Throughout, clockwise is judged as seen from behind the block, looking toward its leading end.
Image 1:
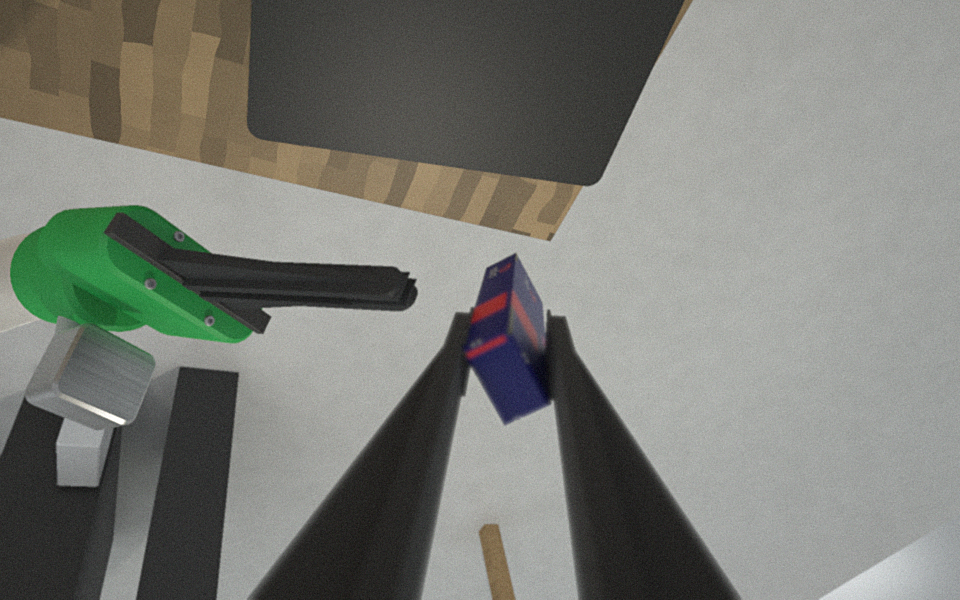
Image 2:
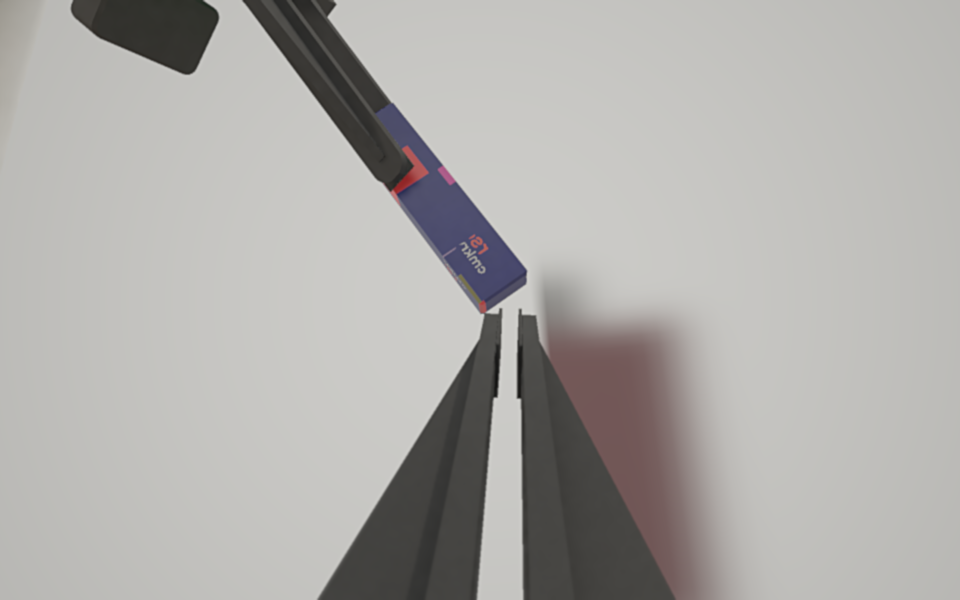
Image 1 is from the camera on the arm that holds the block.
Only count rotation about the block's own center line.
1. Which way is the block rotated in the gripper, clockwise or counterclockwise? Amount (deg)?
counterclockwise, 29.6°

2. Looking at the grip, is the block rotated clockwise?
no
